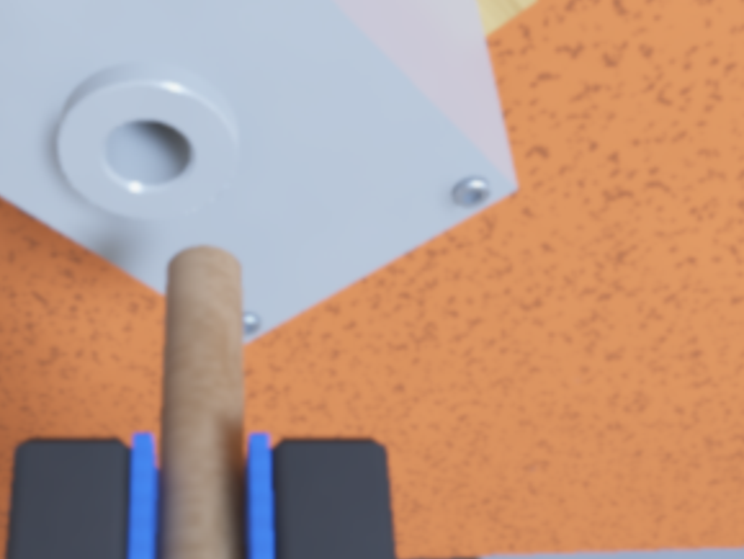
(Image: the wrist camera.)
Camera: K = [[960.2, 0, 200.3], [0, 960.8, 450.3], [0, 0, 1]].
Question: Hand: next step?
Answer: Tilt the held peg's tail end 2.8 degrees away from the camera, pivoting on its tip. Move the held peg 9 mm left. Then slide it straight in.
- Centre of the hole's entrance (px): (147, 157)
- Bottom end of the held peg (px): (204, 272)
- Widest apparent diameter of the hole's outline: 87 px
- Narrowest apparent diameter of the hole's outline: 65 px
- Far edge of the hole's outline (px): (148, 188)
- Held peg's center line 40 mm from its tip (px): (200, 524)
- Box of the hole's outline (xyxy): [104, 123, 190, 188]
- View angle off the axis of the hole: 43.7 degrees
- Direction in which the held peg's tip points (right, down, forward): [0.01, -0.85, 0.53]
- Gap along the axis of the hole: 23 mm
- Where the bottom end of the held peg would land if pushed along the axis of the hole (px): (203, 156)
